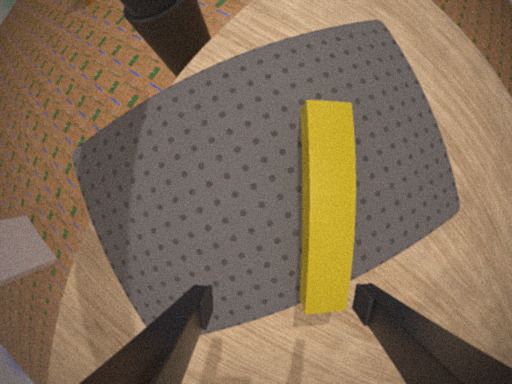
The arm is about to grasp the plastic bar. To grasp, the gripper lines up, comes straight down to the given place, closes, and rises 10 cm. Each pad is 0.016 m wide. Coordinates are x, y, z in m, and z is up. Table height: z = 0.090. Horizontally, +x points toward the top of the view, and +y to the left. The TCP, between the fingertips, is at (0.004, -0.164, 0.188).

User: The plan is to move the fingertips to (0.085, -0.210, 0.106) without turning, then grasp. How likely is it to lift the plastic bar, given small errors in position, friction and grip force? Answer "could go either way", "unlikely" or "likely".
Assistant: likely

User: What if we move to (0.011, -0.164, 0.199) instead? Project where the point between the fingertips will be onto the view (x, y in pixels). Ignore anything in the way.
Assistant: (288, 298)

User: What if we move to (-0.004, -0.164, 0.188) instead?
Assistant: (284, 312)

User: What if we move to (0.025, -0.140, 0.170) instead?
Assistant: (241, 254)

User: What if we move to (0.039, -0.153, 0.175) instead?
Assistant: (264, 231)

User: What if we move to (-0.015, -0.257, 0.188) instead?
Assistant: (419, 306)

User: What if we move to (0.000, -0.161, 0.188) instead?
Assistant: (279, 307)

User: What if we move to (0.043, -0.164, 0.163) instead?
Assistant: (283, 220)

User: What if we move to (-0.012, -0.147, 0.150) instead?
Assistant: (255, 293)
